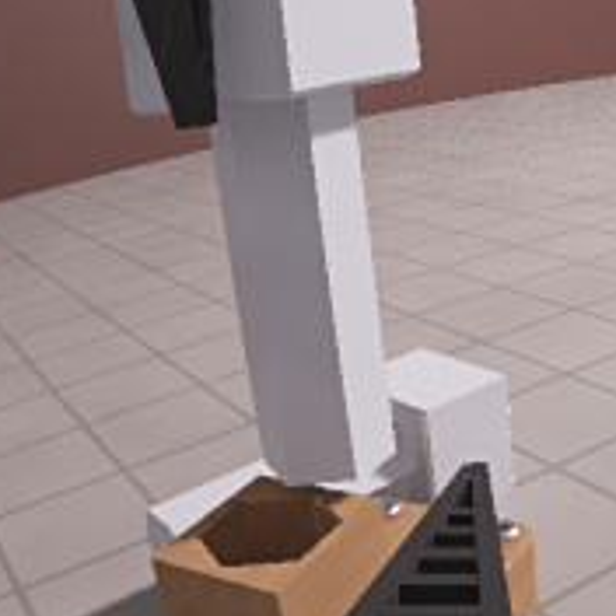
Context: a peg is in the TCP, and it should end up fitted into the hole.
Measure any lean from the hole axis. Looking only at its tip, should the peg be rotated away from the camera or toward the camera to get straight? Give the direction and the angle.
Away from the camera, 2°

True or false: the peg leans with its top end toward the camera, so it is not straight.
False

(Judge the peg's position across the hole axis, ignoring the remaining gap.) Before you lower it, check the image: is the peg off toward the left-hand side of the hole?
No

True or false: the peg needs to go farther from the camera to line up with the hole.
False
